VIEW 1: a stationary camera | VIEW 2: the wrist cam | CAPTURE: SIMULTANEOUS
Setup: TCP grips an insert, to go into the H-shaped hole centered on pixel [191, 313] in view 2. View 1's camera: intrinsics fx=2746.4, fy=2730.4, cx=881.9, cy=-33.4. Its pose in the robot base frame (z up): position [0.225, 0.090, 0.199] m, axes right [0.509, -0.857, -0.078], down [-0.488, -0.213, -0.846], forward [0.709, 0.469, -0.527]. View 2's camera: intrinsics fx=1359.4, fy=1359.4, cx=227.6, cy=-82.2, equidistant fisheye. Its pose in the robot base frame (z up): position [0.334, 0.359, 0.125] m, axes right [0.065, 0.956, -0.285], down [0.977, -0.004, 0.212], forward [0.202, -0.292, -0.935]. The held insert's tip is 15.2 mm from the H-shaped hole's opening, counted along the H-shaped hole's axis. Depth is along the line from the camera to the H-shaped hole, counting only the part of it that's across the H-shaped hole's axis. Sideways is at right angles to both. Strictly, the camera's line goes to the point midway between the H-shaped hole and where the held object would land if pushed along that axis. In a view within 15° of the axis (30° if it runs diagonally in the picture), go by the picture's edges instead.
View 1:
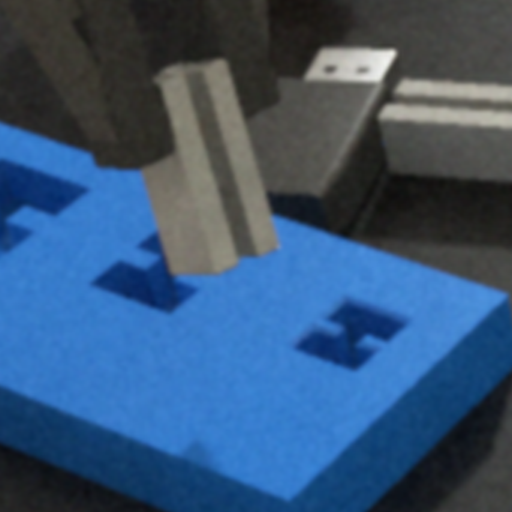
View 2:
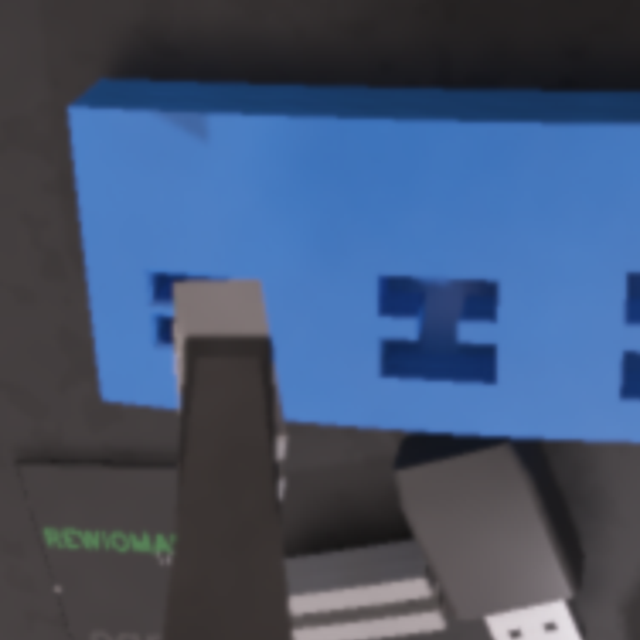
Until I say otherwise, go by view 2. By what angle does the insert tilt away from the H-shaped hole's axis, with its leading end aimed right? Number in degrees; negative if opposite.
-25
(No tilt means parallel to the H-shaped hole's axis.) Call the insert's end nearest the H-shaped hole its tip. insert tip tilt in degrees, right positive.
-25
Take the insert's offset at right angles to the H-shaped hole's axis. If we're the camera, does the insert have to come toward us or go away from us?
away from us
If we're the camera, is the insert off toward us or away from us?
toward us
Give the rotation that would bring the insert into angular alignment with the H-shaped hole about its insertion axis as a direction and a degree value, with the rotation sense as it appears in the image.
anticlockwise 6 deg
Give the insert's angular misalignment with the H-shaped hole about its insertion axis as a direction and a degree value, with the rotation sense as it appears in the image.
clockwise 6 deg
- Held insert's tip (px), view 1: (226, 263)
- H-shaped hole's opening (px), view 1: (349, 332)
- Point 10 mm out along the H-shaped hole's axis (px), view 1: (335, 271)
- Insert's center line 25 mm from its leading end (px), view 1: (170, 72)
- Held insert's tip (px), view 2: (216, 310)
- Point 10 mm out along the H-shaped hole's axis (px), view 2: (166, 350)
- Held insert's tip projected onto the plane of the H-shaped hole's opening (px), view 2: (251, 253)
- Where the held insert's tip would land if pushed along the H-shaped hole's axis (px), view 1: (250, 356)
